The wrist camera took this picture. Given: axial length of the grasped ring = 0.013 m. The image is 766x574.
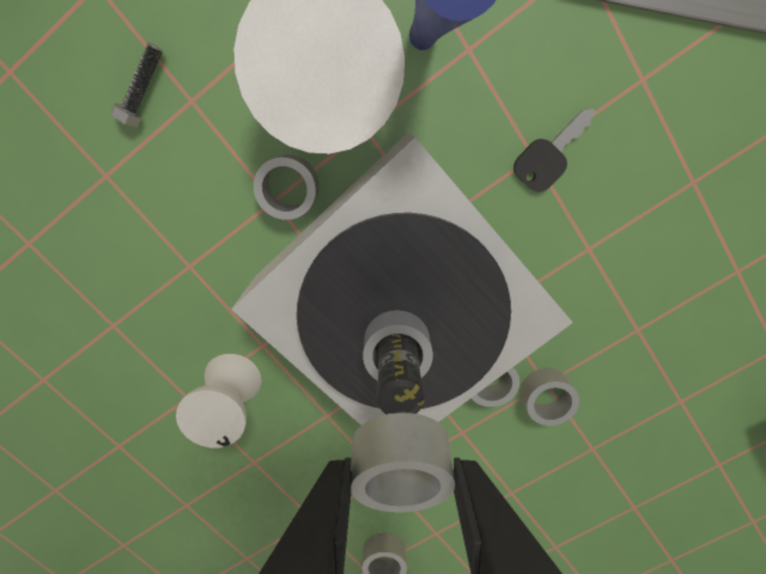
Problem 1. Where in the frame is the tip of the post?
(401, 402)
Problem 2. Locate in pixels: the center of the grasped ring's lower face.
(400, 440)
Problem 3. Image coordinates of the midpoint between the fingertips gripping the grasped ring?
(402, 472)
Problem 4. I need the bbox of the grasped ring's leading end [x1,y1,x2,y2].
[352, 412, 448, 464]
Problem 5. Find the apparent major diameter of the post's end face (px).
38 px
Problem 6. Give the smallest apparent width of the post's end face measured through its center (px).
32 px
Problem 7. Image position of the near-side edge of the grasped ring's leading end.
(398, 412)
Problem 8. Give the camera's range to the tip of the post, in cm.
14.6 cm
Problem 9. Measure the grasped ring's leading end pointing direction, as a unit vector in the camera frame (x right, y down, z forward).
[-0.02, -0.65, 0.76]
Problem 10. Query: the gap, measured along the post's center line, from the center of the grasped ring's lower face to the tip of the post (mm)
20.3 mm
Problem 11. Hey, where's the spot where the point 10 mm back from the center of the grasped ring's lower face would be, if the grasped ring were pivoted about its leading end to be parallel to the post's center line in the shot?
(402, 468)
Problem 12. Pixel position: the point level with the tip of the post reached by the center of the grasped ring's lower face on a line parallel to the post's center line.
(397, 395)
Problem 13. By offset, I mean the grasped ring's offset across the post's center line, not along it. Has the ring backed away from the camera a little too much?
No
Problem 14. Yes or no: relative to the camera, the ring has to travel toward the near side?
No
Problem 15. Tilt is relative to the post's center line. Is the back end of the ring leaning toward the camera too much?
No
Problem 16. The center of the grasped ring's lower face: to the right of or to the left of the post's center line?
left
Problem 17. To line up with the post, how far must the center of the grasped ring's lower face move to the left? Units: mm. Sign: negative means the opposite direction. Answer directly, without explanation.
-0.9
